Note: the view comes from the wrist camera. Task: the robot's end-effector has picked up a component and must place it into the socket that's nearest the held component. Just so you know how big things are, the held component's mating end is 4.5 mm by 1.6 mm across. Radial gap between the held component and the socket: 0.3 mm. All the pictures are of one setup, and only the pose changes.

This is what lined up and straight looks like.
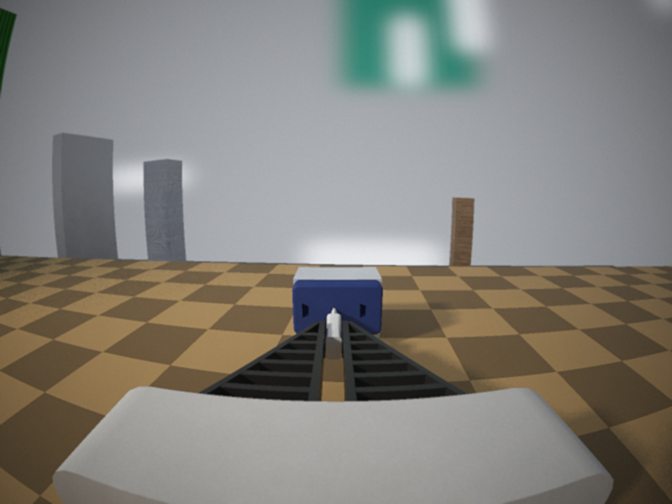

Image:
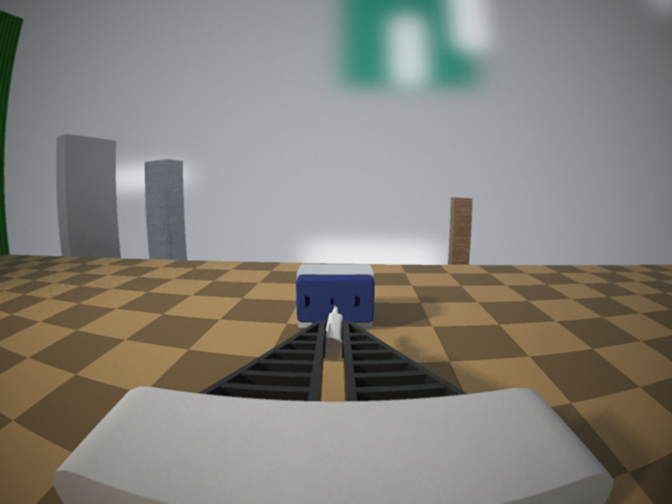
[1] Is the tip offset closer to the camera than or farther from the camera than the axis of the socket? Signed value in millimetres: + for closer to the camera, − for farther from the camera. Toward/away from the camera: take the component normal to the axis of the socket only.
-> +5.0
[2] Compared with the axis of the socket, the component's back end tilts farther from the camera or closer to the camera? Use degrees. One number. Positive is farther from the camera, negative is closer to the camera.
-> +2

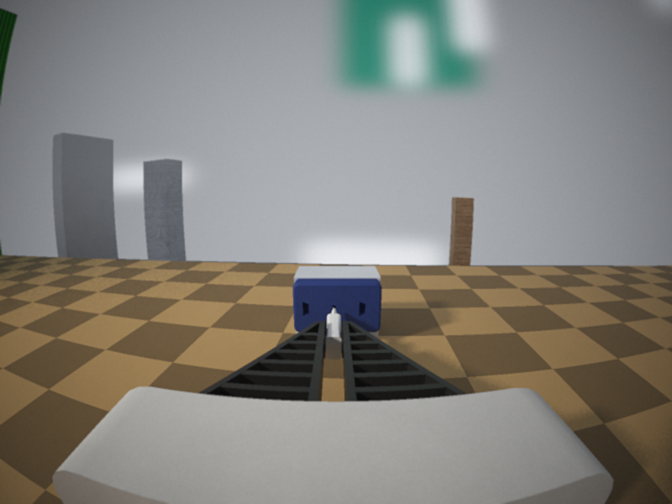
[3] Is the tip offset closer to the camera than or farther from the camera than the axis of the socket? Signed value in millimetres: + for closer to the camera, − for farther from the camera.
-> +0.1
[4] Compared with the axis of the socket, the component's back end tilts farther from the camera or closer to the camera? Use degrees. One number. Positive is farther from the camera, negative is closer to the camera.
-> 0

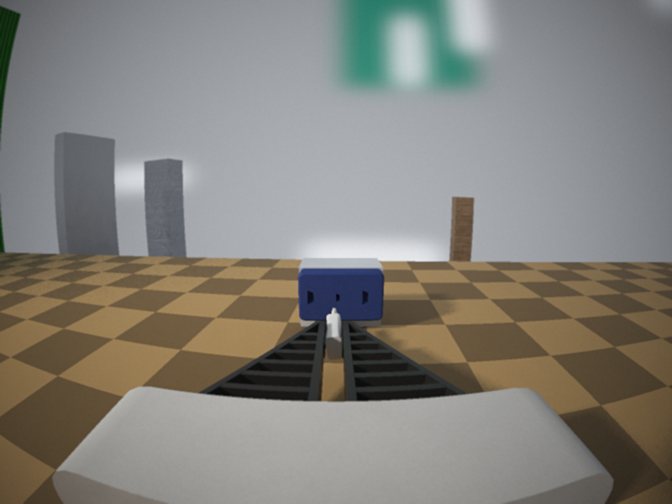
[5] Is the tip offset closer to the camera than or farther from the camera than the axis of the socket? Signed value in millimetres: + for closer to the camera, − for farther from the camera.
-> -4.2
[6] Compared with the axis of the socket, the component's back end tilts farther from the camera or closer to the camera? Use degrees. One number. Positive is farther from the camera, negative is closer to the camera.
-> 0

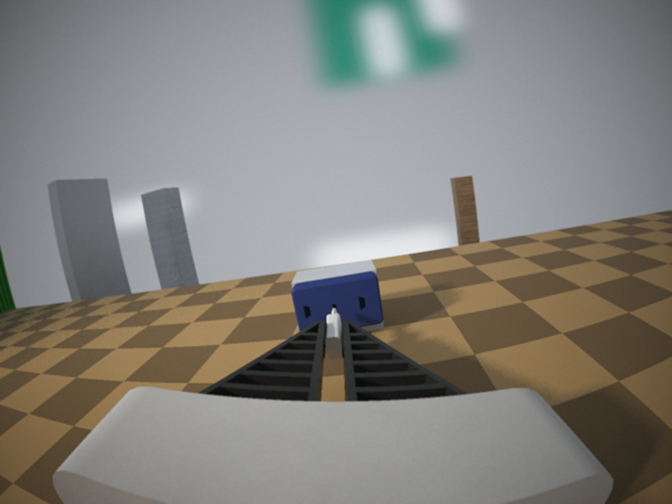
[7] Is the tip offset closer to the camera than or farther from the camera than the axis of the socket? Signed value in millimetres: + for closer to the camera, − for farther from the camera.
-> +0.2
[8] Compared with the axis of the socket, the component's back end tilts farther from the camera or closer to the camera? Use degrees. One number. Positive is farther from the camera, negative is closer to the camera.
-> 0

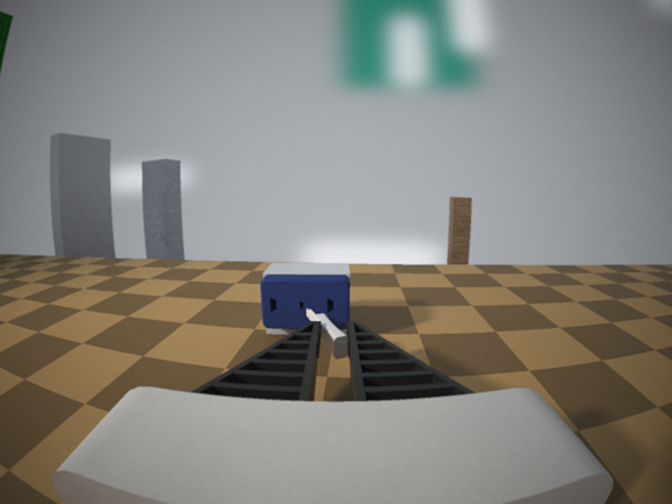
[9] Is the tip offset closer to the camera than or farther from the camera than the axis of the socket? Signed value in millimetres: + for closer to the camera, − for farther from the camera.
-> -1.2
